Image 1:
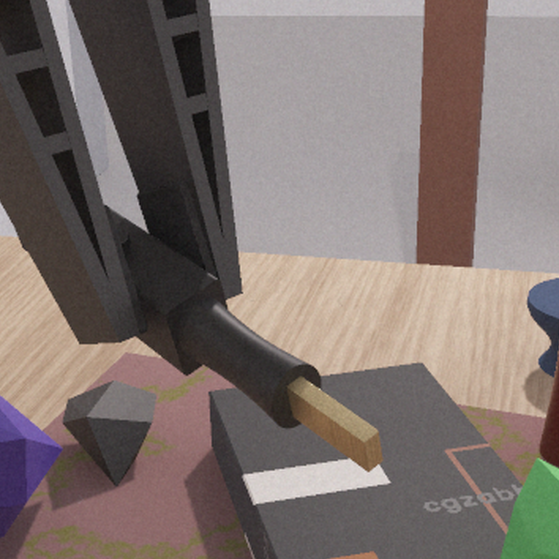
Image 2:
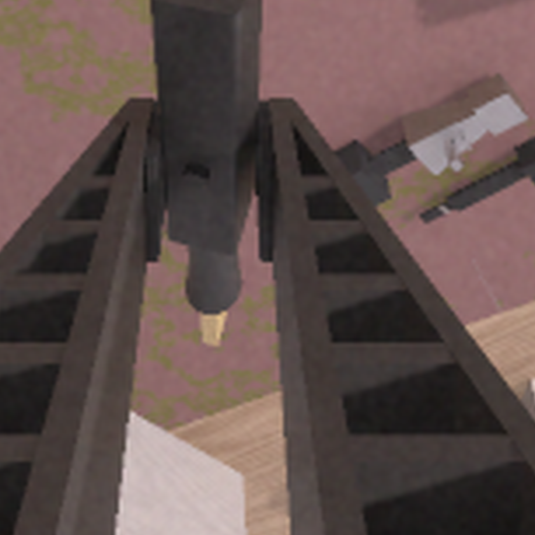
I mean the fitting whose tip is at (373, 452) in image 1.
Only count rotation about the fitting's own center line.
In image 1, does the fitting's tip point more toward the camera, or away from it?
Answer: toward
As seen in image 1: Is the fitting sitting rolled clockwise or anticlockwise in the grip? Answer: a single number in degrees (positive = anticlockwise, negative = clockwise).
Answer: 15
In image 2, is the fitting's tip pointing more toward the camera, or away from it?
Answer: away
